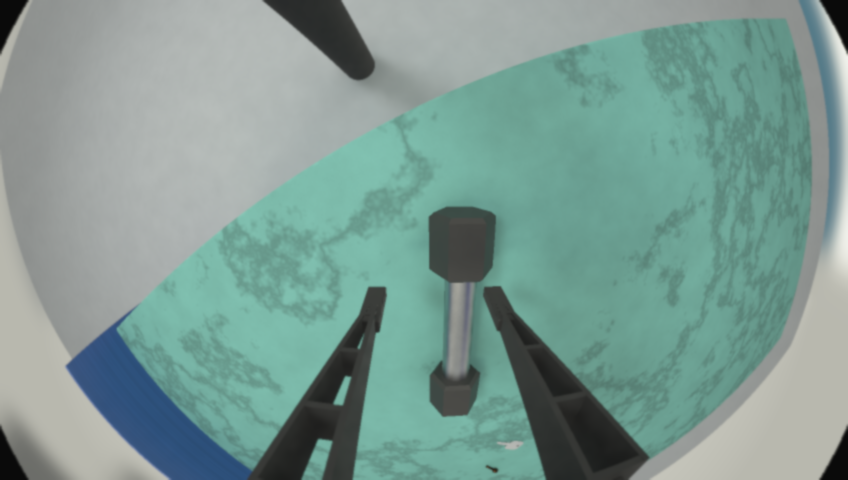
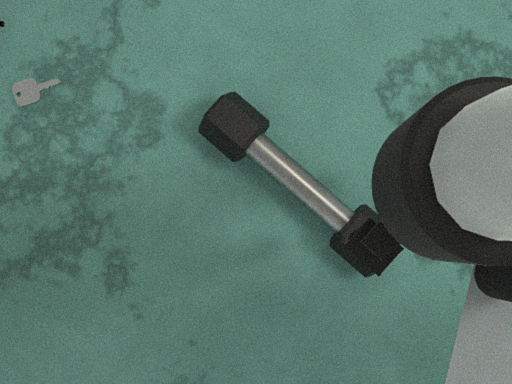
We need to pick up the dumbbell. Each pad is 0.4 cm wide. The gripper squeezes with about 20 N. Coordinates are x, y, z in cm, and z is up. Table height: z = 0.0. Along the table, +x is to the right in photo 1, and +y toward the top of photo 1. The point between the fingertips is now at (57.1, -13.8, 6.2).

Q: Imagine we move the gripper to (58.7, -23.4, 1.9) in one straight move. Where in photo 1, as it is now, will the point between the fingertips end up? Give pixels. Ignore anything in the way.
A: (448, 363)

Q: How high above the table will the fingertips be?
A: 1.9 cm

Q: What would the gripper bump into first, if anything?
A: Nothing

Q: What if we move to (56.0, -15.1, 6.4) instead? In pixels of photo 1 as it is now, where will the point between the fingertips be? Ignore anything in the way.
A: (415, 314)

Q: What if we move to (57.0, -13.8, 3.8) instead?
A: (431, 274)

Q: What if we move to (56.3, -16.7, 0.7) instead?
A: (421, 291)
